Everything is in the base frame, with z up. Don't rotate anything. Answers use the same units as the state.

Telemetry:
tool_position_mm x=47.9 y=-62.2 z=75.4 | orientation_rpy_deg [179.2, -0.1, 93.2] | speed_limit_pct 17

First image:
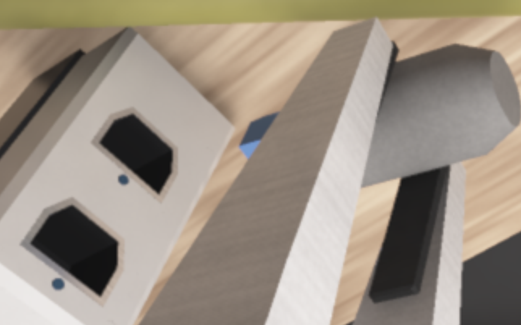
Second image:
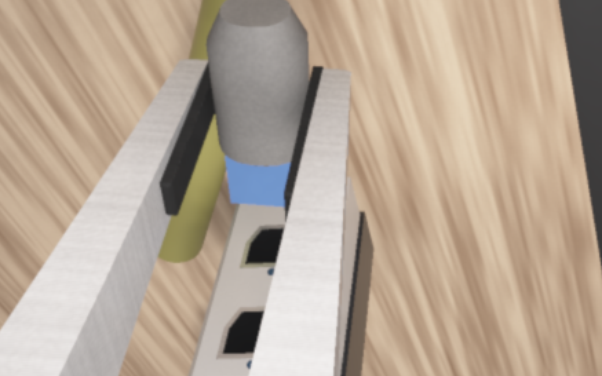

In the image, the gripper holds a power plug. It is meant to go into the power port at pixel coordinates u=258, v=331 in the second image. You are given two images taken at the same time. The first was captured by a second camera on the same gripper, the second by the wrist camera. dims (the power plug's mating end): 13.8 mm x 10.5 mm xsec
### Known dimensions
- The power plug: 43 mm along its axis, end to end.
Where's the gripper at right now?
x=47.9 y=-62.2 z=75.4
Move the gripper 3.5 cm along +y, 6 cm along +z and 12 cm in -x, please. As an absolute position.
x=-72.1 y=-27.2 z=135.4
